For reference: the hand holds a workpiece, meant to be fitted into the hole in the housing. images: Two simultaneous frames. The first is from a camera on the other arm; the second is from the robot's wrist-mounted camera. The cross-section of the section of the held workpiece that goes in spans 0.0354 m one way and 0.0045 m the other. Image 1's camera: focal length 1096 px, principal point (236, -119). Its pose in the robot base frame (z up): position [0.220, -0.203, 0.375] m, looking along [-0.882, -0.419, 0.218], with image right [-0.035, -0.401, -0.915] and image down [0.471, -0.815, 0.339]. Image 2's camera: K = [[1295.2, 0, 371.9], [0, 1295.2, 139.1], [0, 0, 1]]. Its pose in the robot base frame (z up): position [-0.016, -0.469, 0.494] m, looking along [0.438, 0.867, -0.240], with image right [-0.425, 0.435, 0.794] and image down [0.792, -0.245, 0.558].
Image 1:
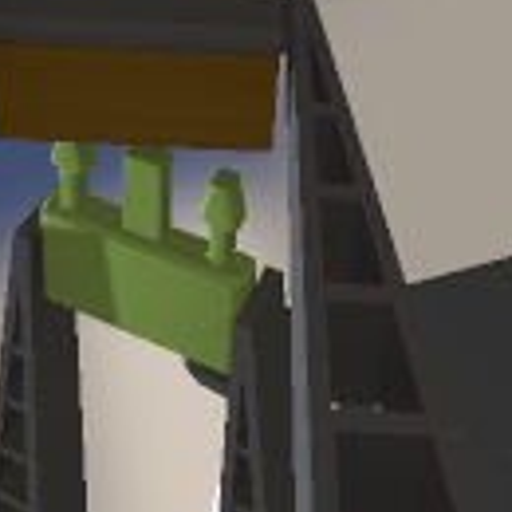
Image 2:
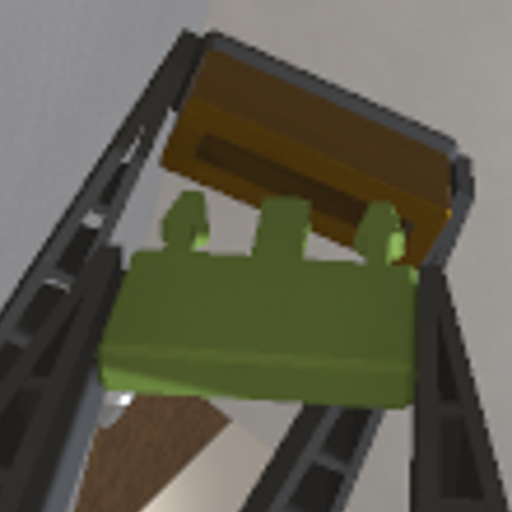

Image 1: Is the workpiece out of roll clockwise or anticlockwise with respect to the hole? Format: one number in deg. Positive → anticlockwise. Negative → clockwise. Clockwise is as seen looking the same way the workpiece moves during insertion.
23

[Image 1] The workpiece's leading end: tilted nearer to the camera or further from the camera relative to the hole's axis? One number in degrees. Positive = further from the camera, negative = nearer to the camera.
0

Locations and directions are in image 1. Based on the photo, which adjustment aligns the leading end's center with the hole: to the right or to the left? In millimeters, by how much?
Left, 2.0 mm

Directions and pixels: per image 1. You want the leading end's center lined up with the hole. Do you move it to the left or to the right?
Left
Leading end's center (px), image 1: (147, 150)
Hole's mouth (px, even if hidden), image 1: (134, 118)
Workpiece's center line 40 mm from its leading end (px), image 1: (145, 320)
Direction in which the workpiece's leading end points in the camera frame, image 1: [0.05, -0.88, -0.47]
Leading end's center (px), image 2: (287, 209)
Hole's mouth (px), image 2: (305, 190)
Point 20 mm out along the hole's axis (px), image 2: (293, 262)
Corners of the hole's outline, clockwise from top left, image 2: (204, 130), (416, 224), (402, 248), (192, 156)
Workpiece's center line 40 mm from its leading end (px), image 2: (255, 376)
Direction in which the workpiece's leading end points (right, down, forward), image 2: [0.04, -0.47, 0.88]
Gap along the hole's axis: 5.8 mm
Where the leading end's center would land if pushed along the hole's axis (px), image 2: (290, 189)
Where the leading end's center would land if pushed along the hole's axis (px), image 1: (147, 123)

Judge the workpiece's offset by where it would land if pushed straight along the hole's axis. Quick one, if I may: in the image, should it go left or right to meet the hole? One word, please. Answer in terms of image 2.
right

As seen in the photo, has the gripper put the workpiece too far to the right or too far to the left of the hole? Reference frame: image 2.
It has put it too far to the left.
